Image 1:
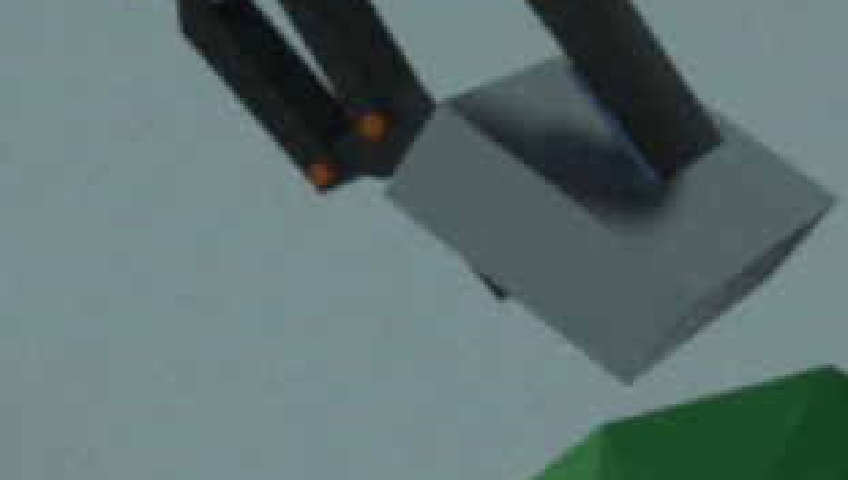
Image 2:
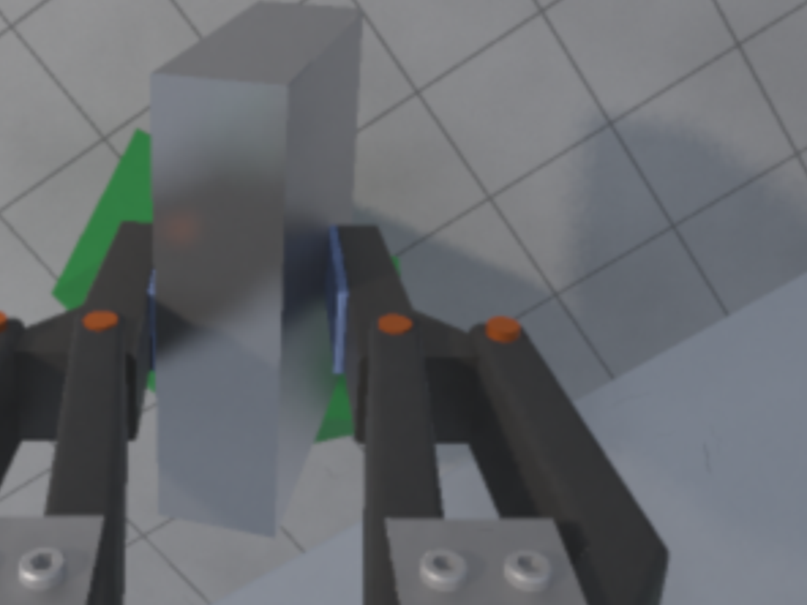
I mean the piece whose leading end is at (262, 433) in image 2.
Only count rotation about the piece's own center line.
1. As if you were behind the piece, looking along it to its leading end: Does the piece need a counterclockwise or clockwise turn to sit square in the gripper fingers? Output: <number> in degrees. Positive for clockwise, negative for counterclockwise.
-16
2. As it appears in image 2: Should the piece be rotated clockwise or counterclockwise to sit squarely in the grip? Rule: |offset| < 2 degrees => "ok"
counterclockwise
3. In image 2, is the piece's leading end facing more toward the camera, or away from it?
away
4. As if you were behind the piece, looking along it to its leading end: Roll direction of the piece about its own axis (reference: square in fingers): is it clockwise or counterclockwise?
clockwise
